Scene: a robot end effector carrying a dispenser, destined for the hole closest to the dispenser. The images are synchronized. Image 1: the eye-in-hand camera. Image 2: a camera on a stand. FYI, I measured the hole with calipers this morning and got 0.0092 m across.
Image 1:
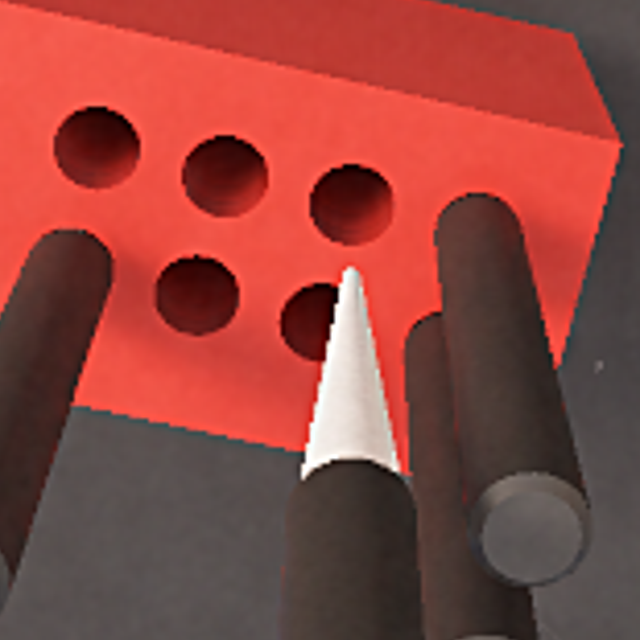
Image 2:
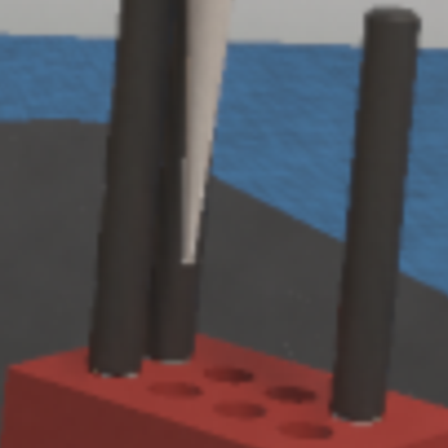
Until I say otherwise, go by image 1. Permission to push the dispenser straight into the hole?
Yes. It's lined up and straight, so slide it straight in.
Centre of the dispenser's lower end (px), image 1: (351, 276)
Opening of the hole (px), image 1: (352, 205)
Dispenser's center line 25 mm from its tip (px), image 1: (351, 381)
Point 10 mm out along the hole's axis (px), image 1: (352, 236)
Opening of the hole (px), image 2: (176, 389)
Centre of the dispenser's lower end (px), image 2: (187, 263)
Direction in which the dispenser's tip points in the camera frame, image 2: [-0.09, 1.00, 0.01]
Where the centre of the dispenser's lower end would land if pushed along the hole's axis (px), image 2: (176, 390)
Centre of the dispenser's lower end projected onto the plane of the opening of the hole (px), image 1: (351, 204)

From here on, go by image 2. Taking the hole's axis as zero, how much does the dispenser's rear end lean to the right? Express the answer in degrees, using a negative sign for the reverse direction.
0
